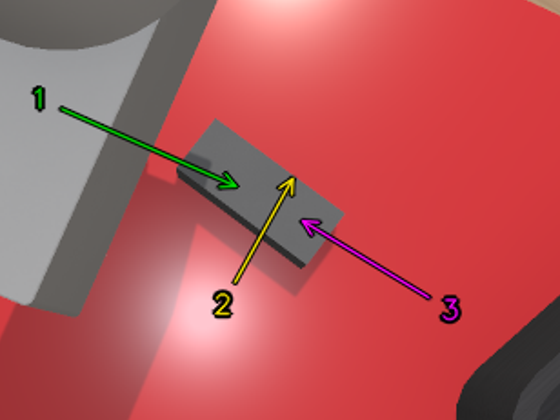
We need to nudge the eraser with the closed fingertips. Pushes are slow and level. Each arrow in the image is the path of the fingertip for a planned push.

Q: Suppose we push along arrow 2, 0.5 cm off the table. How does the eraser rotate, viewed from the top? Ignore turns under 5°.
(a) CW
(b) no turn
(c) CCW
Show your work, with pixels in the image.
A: The push goes from [234, 282] to [292, 178].
In the image, it goes mostly up.
The center of mass is at [258, 194].
The push's line passes right of the center of mass.
Pushing up, right of the center of mass, turns it counterclockwise.
Answer: c
